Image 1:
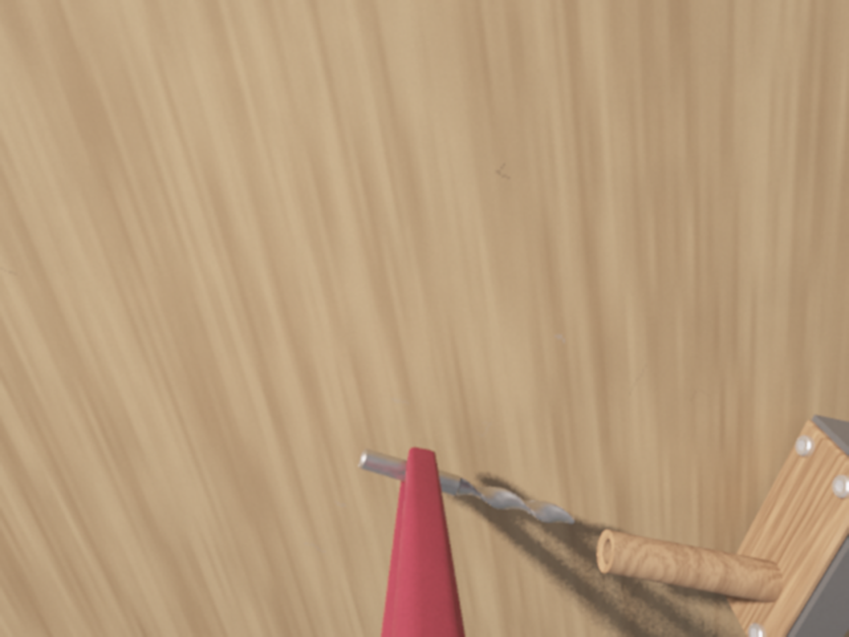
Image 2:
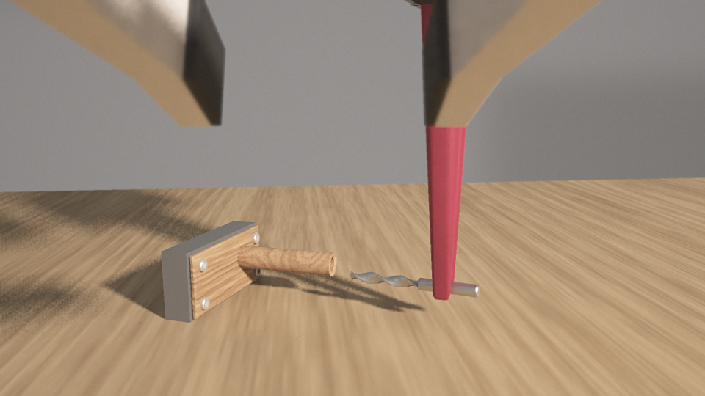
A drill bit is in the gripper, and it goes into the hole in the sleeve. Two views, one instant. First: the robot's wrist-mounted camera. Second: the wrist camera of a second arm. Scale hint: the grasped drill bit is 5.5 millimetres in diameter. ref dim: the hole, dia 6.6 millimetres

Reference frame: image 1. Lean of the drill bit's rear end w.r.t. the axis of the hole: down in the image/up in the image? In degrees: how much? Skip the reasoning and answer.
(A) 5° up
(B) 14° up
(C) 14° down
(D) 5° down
A

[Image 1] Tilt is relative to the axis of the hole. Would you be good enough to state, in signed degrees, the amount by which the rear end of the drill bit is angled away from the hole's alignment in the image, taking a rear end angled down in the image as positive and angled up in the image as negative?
-5°

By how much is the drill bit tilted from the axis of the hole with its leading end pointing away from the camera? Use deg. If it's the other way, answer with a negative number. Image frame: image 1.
5

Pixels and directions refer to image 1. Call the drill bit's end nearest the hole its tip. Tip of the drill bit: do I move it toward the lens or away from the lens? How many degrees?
Toward the lens, 5°

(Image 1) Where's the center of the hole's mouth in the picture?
[605, 551]

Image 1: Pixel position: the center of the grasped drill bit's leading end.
[570, 519]

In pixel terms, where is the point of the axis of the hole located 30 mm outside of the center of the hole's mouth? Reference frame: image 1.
[500, 531]

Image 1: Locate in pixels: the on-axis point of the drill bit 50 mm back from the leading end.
[396, 468]

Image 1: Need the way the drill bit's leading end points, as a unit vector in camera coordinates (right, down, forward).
[0.94, 0.31, 0.15]

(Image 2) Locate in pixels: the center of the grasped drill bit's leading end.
[351, 275]

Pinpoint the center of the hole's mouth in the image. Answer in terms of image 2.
[332, 264]

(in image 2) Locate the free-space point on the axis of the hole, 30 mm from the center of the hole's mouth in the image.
[393, 269]

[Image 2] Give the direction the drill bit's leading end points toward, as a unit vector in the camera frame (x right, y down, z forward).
[-0.91, -0.06, 0.42]

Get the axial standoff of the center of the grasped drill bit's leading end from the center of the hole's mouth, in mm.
12 mm

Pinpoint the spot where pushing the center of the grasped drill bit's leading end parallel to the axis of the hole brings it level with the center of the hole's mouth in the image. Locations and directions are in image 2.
[328, 273]

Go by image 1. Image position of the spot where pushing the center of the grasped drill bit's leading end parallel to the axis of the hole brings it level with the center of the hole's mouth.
[610, 526]

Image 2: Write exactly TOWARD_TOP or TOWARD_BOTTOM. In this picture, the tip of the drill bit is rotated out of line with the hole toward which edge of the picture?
TOWARD_TOP
